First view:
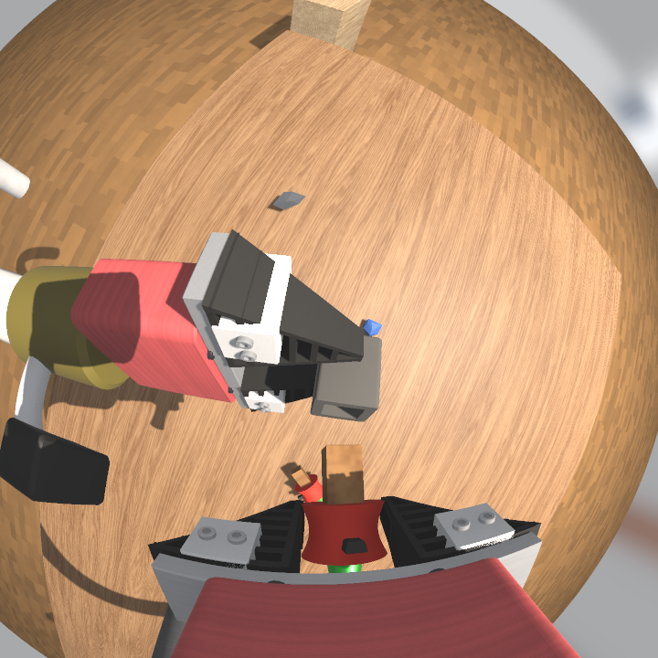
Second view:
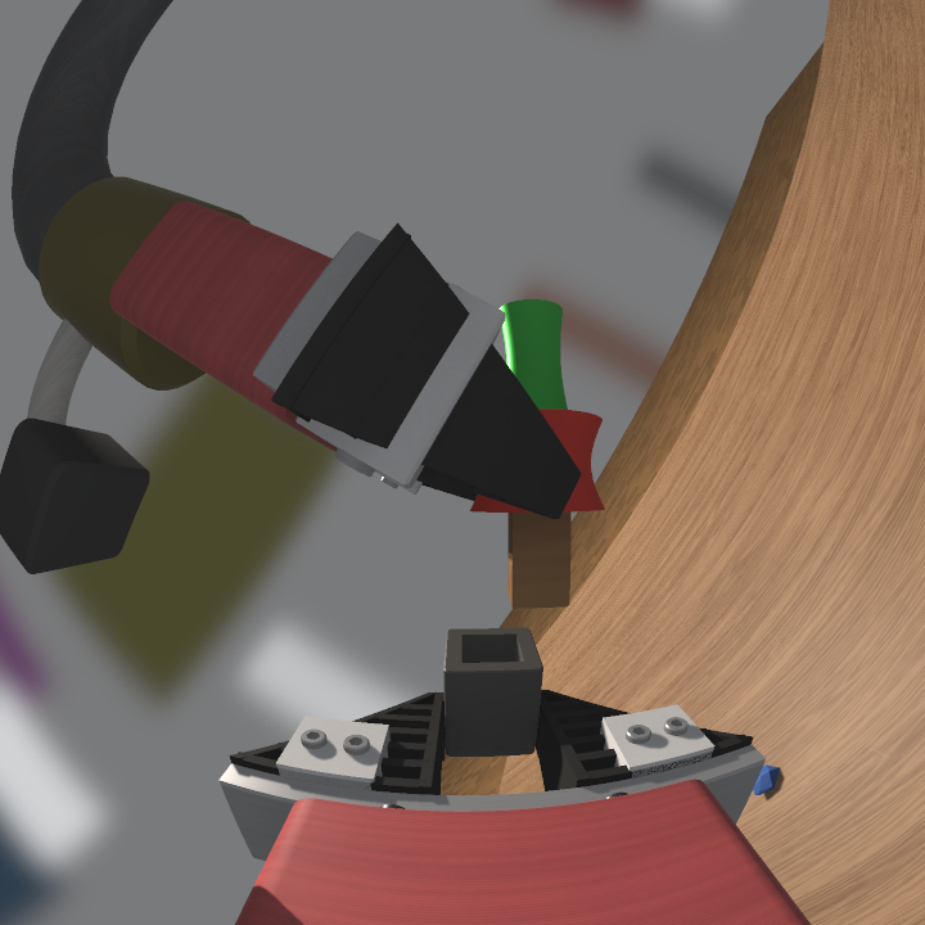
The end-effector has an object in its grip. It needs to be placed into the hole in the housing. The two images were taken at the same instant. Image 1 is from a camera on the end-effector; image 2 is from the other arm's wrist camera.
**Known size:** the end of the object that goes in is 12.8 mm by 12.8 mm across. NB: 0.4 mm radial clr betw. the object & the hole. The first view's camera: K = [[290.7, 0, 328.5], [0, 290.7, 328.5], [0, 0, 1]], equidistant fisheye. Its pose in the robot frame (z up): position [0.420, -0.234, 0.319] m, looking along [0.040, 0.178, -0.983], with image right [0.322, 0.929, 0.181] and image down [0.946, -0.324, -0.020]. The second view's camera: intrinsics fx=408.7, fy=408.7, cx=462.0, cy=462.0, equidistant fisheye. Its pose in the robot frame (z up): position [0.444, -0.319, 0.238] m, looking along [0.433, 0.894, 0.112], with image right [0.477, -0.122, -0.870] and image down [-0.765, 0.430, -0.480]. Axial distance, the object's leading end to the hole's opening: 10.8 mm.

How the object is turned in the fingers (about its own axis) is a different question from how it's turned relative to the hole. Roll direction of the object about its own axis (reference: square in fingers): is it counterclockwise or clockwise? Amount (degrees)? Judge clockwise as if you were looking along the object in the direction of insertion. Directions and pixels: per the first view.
Clockwise, 8 deg
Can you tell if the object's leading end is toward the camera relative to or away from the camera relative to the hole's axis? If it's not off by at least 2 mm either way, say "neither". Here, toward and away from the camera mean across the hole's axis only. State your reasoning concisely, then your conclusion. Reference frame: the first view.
The first view: tip at [340, 446], hole at [341, 412]
The second view: tip at [536, 601], hole at [491, 647]
Let g be the gap along the axis, d the offset away from the first view's camera, and s the offset to the right in the first view
s ≈ 1.0 mm
In the first view it looks 13.3 mm out along the axis: 0.96 g + 0.27 d = 13.3
In the second view it looks 10.4 mm across the axis (right is positive): 0.98 d - 0.21 s = 10.4
Solving: g = 10.8 mm, d = 10.8 mm
Final answer: Away
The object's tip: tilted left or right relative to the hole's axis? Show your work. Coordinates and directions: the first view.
Tip at [340, 446]
30 mm back along its center line: [343, 524]
If it were straight, that would be at [330, 524]
The difference has a component of 12.4 px right
At about 2.8 px/mm, that's 12.4 / 2.8 = 4.4 mm
Its rear end leans asin(4.4 / 30) = 8° that way, so its tip points left
Final answer: Left
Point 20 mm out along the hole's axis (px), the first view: [335, 468]
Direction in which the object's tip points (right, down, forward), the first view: [-0.03, -0.86, 0.51]
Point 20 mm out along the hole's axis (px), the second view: [493, 568]
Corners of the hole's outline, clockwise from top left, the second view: [461, 634], [516, 633], [524, 661], [461, 662]
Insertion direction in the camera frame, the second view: [0.00, 1.00, 0.06]
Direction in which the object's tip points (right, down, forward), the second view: [0.00, 1.00, -0.09]
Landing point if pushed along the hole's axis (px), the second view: [534, 641]
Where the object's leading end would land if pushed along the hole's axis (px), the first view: [343, 419]
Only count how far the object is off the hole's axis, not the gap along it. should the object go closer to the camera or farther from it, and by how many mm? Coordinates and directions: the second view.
closer to the camera, 3.9 mm
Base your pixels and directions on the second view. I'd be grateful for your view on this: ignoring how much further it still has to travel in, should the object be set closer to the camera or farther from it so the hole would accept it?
closer
